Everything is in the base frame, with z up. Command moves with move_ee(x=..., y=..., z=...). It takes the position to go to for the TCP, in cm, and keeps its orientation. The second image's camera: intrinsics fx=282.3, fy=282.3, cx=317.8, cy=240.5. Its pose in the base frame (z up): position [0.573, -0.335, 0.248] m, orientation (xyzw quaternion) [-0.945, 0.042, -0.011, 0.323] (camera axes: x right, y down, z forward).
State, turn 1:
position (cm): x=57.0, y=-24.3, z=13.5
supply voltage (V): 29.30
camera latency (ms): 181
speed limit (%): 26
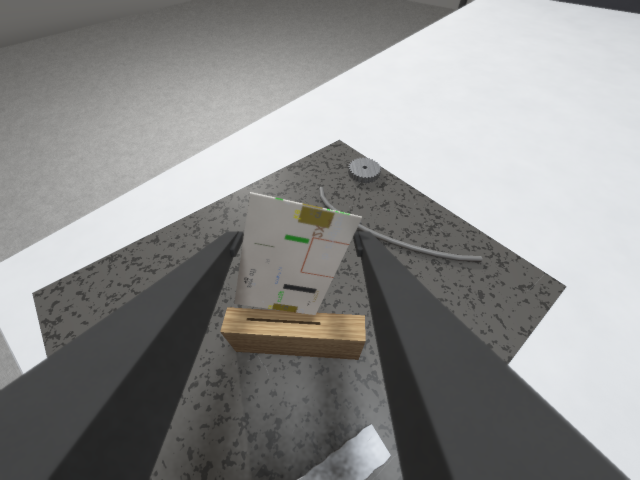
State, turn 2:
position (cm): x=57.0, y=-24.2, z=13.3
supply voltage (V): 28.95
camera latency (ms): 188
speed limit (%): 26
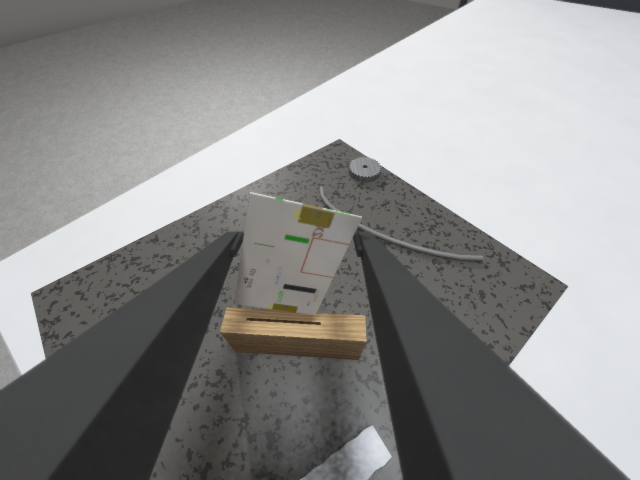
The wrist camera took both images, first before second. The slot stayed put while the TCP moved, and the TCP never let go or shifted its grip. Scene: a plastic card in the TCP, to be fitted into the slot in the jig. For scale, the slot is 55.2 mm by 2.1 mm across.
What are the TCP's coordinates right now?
x=57.0, y=-24.2, z=13.3
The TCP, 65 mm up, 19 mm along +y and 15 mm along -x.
move_ee(x=55.5, y=-22.3, z=19.8)
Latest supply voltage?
28.95 V
